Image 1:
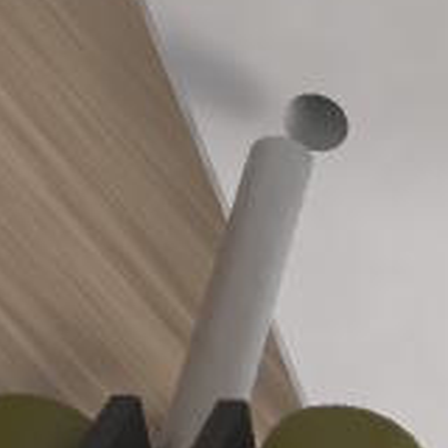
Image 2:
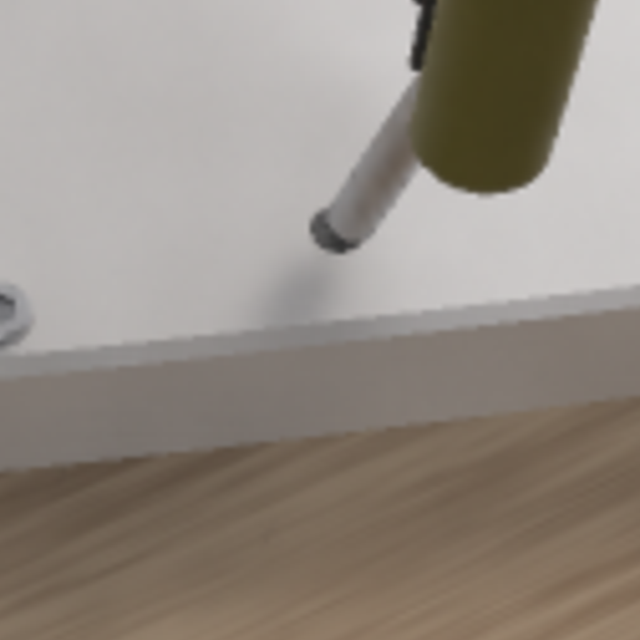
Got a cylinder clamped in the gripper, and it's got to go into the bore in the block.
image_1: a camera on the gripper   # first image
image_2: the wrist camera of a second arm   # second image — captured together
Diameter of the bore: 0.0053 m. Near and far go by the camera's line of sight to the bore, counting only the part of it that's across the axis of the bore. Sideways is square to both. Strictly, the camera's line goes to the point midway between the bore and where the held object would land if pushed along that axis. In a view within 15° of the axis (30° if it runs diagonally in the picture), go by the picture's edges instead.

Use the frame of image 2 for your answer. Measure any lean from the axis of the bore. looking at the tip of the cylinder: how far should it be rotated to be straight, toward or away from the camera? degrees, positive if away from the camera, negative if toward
+6°
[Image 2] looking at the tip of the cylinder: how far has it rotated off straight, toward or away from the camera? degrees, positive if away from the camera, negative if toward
-6°
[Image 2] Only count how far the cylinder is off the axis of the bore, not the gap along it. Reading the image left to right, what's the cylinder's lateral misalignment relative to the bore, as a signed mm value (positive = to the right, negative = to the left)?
+1.1 mm
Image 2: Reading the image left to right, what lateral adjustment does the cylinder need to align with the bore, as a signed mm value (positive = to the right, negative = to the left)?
-1.1 mm
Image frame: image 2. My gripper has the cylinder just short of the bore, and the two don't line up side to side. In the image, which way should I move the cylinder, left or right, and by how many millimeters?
Left, 1.1 mm
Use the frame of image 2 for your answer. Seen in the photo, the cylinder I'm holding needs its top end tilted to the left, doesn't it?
Yes
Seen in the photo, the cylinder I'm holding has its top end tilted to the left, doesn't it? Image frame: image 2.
No
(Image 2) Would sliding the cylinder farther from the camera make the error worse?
No
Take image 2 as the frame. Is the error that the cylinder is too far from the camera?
No
